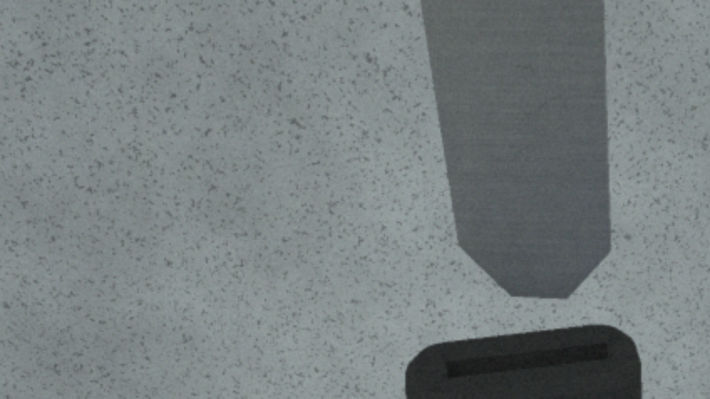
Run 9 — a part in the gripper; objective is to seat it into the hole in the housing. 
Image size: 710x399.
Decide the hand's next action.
Swing the part's rear end 5 deg farther from the camera, pivoting on its tip. Twist it 16 deg counterclockwise, as seen from its rear end. Move the part 0.26 cm left. Then slide it straight in.
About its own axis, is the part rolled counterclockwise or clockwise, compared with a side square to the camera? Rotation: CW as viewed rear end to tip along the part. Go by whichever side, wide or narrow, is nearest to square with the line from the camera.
Clockwise
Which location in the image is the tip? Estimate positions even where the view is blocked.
[539, 296]
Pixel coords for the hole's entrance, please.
[527, 356]
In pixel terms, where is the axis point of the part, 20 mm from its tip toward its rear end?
[526, 162]
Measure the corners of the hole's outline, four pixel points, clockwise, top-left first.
[445, 357], [606, 338], [611, 355], [445, 375]
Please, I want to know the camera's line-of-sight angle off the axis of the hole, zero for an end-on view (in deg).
58
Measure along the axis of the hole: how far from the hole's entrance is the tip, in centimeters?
0.96 cm
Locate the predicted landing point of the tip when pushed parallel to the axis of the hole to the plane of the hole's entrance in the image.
[545, 354]
